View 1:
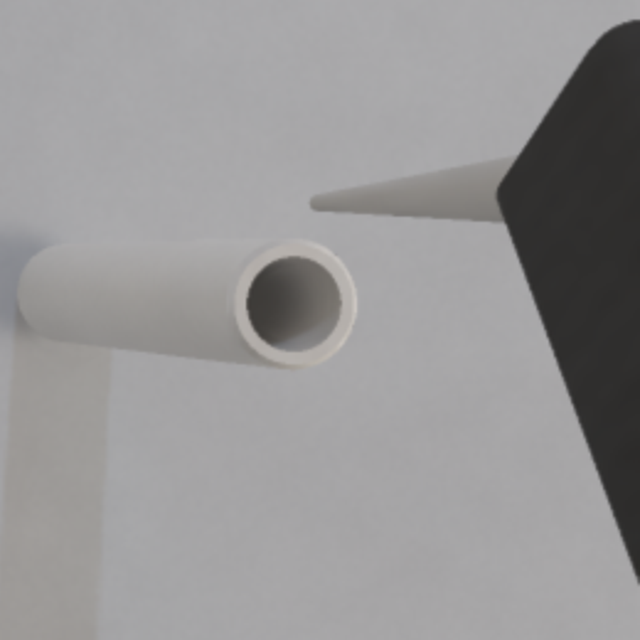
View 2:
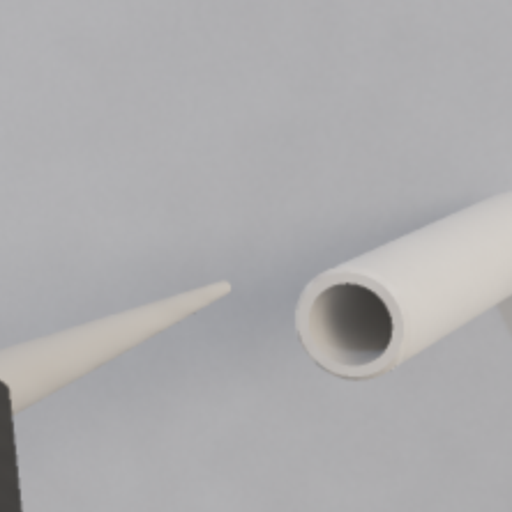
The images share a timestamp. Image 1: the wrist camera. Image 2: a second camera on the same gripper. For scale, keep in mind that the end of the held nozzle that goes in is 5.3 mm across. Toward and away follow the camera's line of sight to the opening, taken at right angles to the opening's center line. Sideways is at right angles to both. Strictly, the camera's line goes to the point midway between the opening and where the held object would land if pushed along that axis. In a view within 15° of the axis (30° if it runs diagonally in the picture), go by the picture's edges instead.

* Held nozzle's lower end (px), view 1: (318, 202)
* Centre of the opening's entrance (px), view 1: (294, 304)
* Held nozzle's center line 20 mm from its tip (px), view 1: (465, 193)
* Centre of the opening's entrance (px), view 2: (350, 324)
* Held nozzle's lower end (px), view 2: (224, 287)
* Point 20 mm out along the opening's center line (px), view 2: (254, 375)
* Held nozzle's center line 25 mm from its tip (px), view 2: (61, 358)
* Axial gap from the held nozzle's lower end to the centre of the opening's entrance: 10.6 mm
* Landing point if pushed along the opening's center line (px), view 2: (275, 266)
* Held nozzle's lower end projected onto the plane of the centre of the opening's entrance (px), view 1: (249, 207)

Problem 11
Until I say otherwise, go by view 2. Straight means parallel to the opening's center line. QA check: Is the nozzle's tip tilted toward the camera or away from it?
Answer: The tip is tilted 2.8° toward the camera.

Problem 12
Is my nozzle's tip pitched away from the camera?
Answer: No.

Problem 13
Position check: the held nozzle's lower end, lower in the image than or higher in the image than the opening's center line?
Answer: Higher

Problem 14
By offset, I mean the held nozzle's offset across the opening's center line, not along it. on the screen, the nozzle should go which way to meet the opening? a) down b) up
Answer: a

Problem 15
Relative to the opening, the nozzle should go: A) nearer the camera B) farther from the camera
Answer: A

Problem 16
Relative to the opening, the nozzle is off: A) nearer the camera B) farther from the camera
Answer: B

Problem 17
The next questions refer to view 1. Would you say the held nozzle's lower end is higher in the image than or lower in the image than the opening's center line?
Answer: Higher

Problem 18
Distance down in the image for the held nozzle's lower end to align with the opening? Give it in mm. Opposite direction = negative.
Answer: 6.6
